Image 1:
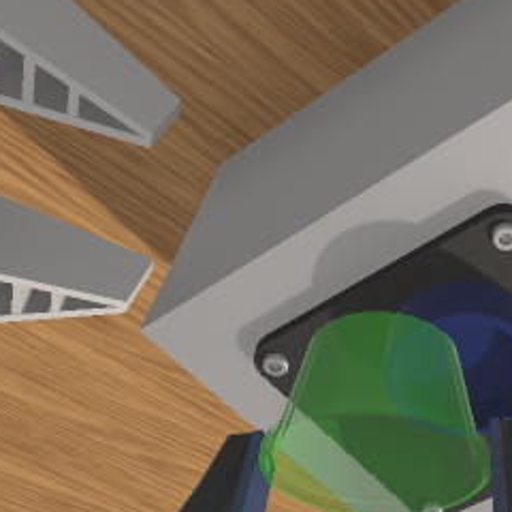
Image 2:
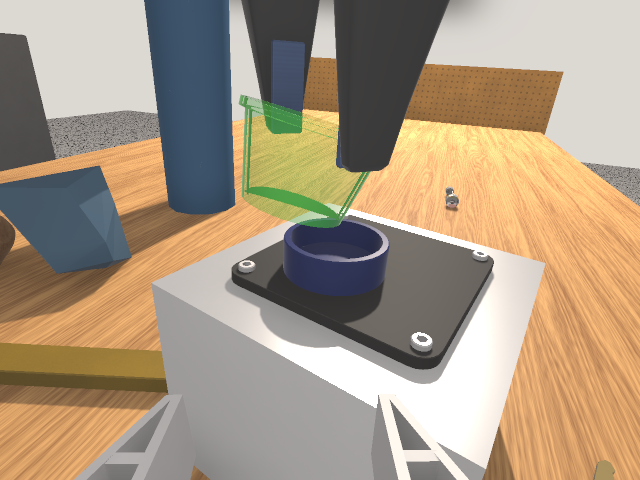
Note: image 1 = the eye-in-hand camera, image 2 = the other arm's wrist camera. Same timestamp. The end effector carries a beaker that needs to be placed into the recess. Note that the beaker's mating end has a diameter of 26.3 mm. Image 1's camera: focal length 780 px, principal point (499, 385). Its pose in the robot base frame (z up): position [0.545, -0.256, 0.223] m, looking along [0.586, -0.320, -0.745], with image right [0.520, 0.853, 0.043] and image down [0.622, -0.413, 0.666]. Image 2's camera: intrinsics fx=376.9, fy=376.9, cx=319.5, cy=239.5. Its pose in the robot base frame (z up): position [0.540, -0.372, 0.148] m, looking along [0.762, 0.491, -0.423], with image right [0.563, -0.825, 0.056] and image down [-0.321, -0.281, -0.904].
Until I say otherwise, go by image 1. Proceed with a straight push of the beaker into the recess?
Not yet. Swing the beaker's tail end 15° nearer to the camera, pivoting on its leading end. Move the beaker 16.0 mm to the right and 20.2 mm further from the camera. Then guide it straight in.
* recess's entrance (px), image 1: (465, 379)
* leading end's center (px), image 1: (384, 357)
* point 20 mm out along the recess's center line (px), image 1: (466, 447)
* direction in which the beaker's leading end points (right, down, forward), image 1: [-0.03, -0.84, 0.54]
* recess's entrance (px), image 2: (336, 237)
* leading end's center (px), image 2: (292, 206)
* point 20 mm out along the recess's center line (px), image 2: (341, 178)
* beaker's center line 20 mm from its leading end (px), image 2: (314, 129)
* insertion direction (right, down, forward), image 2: [-0.06, 0.90, 0.42]
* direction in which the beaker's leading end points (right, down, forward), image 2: [-0.30, 0.90, 0.31]
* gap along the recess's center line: 17.9 mm
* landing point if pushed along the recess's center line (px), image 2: (290, 267)
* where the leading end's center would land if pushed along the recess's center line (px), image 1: (390, 298)
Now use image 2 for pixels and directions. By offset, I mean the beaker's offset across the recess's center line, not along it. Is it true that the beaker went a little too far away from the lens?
No
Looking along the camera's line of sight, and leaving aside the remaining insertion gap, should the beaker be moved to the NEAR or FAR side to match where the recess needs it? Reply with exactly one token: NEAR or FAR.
FAR
